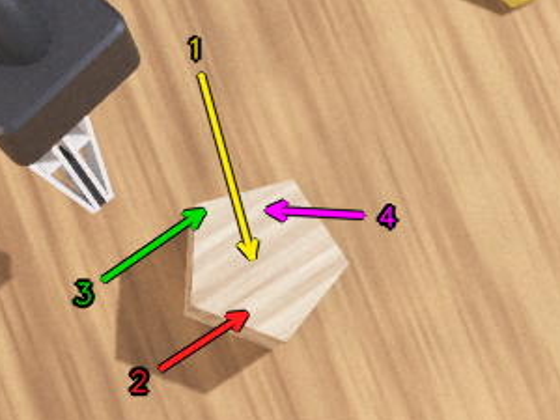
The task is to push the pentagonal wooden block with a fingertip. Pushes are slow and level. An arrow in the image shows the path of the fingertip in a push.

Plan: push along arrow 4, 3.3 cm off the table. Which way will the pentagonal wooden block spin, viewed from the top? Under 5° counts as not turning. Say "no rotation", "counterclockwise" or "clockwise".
counterclockwise
